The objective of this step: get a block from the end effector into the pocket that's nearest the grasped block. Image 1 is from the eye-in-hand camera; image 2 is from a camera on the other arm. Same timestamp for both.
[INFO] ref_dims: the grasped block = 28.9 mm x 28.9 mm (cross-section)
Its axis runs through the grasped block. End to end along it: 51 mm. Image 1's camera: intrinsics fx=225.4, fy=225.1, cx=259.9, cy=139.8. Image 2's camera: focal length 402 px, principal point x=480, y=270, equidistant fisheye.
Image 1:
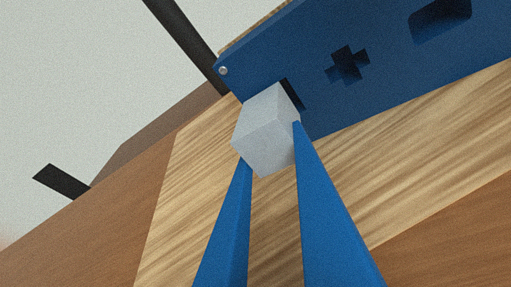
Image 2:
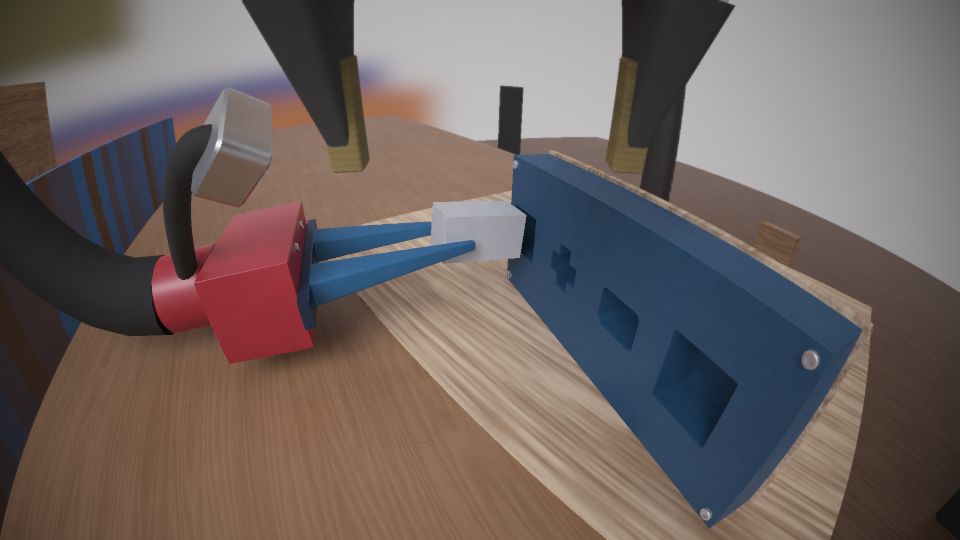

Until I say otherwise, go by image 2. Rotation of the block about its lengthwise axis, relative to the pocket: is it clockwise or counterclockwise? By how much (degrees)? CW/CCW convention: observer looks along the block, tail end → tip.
0.0°

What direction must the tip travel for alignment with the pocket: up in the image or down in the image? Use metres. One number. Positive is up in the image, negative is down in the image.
-0.0039

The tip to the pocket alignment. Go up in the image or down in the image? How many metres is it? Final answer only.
Down, 0.0039 m

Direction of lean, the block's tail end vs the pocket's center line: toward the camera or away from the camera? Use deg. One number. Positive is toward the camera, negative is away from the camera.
4.7

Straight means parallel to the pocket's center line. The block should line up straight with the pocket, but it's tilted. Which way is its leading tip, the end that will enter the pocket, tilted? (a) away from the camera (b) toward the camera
a

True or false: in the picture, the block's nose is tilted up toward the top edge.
False

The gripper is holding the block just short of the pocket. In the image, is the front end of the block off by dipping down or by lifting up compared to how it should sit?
down

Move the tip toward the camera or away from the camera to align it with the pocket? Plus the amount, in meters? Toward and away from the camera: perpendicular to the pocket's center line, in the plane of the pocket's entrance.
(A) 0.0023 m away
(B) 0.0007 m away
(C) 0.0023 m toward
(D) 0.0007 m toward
C

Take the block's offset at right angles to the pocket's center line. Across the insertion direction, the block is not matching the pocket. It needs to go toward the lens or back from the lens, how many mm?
Toward the lens, 2.3 mm.

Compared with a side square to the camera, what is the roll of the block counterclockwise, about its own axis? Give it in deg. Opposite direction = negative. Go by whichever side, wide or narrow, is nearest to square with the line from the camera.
-22.3
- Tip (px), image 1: x=271, y=108
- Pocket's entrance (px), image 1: x=278, y=104
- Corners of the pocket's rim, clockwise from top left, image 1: x=249, y=98, x=285, y=77, x=306, y=109, x=272, y=126
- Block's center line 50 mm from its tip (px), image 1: x=267, y=150
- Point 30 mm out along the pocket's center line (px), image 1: x=277, y=128
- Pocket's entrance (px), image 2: x=524, y=233
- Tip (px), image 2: x=512, y=228
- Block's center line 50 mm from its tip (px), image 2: x=439, y=232
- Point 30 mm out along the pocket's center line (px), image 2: x=480, y=238
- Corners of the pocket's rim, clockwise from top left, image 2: x=516, y=204, x=536, y=219, x=532, y=264, x=513, y=245
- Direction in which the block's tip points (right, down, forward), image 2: [0.92, -0.08, 0.38]
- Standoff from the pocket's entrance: 0.0064 m
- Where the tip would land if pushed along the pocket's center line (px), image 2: x=521, y=227
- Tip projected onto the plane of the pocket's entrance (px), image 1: x=272, y=103
